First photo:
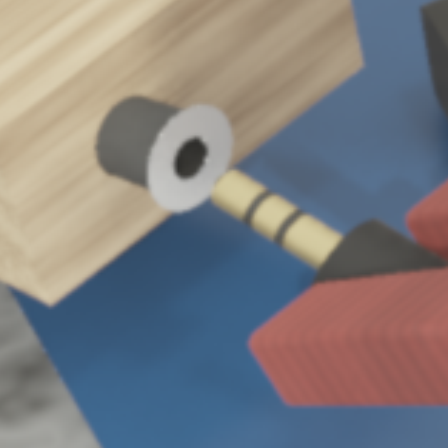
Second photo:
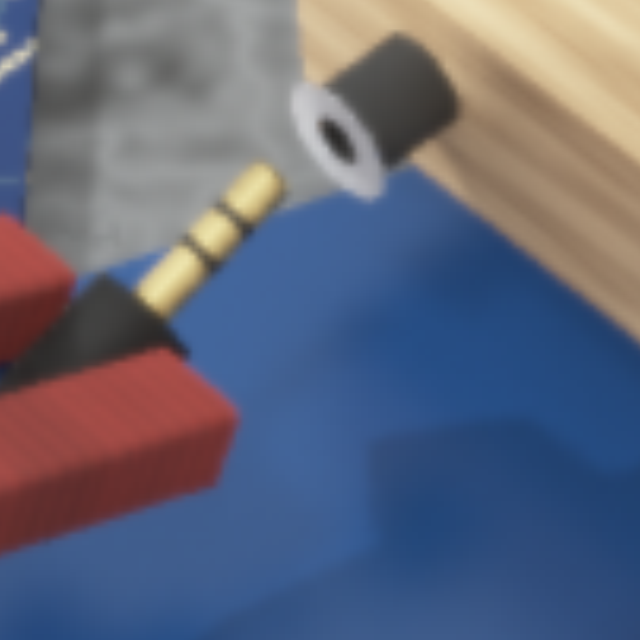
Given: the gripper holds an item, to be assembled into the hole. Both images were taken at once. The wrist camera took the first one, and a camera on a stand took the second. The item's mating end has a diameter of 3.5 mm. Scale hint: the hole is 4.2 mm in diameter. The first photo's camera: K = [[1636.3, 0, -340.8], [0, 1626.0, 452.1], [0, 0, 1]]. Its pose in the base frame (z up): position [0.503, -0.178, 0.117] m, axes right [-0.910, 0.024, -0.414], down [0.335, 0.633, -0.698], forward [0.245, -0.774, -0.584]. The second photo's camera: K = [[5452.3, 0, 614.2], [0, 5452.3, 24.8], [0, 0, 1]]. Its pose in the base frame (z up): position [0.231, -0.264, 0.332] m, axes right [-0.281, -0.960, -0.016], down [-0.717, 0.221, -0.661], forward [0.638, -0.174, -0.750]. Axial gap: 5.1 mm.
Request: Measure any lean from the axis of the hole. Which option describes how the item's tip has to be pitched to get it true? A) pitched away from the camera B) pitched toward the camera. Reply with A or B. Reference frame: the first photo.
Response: A
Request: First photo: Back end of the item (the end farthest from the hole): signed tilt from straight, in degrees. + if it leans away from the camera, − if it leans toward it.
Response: 14°
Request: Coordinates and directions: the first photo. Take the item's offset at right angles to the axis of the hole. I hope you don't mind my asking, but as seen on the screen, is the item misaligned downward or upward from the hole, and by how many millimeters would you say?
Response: Downward, 1 mm
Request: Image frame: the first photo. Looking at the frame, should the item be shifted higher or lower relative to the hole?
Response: Higher
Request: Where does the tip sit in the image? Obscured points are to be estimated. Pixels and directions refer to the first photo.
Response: [221, 184]
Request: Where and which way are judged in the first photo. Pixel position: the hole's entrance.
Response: [190, 158]
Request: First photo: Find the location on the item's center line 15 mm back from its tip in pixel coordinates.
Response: [356, 269]
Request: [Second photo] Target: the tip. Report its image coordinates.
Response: [276, 174]
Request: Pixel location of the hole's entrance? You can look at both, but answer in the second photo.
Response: [337, 140]
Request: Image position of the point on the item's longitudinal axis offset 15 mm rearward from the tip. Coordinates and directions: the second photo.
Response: [135, 323]
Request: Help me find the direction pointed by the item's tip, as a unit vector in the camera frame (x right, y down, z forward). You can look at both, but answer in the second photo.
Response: [0.67, -0.71, 0.21]
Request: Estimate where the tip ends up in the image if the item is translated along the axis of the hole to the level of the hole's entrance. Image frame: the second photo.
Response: [327, 136]
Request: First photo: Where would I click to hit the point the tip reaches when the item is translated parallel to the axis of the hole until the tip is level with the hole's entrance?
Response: [181, 169]
